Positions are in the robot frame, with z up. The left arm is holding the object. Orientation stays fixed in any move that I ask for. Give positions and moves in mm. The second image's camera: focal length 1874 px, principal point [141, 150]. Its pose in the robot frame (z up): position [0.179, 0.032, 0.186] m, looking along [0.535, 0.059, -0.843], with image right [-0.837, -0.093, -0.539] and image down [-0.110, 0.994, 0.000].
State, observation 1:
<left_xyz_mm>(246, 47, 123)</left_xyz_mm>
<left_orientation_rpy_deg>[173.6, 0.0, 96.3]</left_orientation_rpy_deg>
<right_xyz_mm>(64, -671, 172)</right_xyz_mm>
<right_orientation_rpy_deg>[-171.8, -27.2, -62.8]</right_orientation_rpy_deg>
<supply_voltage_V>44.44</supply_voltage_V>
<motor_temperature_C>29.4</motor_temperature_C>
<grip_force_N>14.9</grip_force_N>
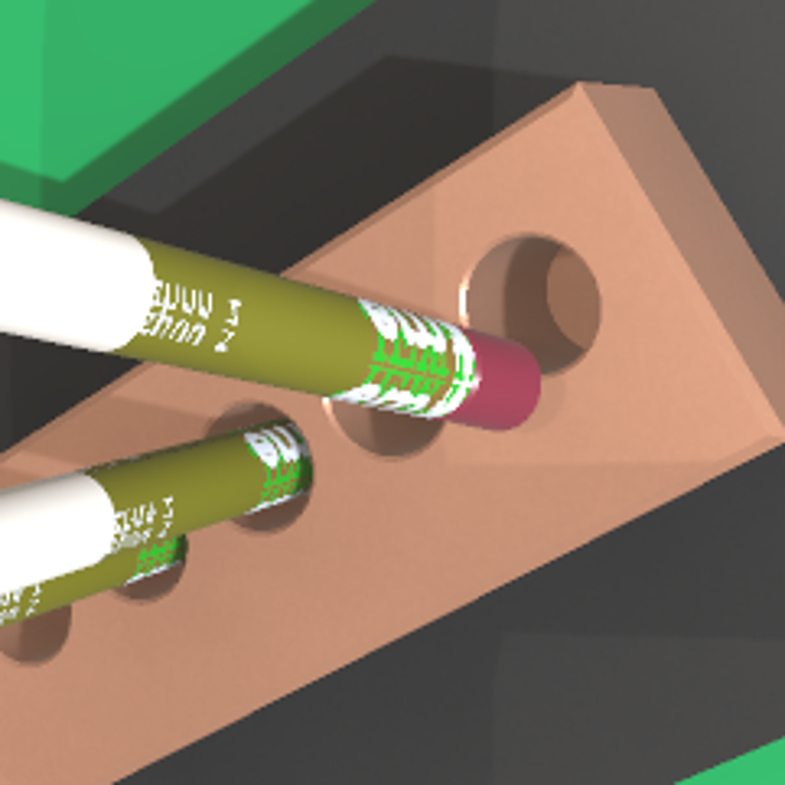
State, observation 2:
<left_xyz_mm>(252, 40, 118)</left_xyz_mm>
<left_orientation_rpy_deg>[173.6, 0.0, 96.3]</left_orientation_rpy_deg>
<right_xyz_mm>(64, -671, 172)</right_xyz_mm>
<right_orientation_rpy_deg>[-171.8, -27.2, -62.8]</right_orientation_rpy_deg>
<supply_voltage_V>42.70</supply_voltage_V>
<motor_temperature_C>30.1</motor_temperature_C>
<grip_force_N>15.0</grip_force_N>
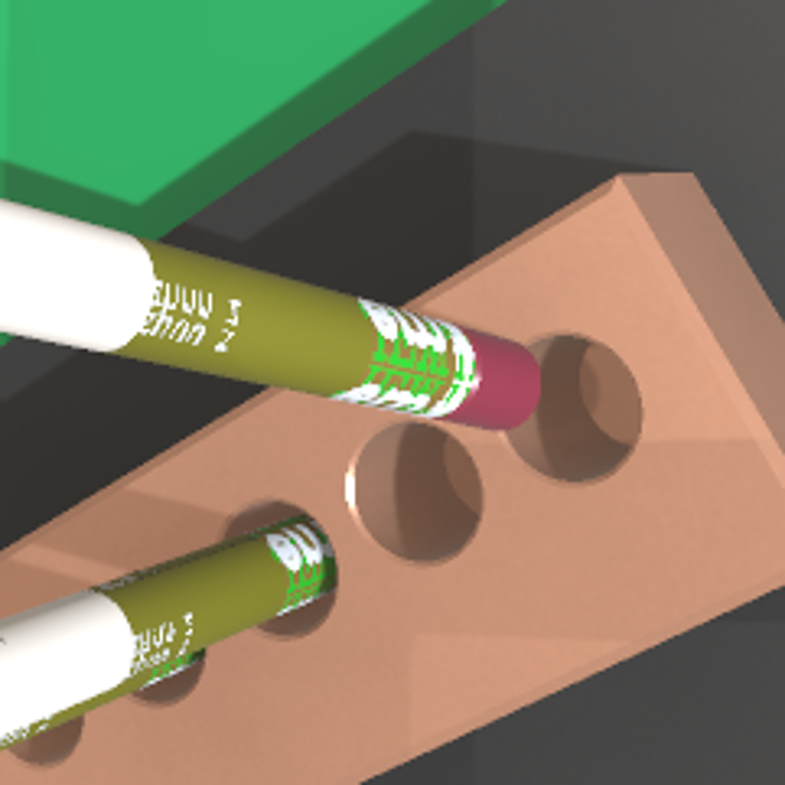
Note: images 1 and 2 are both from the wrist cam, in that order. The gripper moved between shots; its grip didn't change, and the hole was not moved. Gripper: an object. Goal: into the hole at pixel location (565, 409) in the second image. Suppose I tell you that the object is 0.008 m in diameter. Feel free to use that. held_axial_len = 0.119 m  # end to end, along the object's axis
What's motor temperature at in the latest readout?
30.1 C
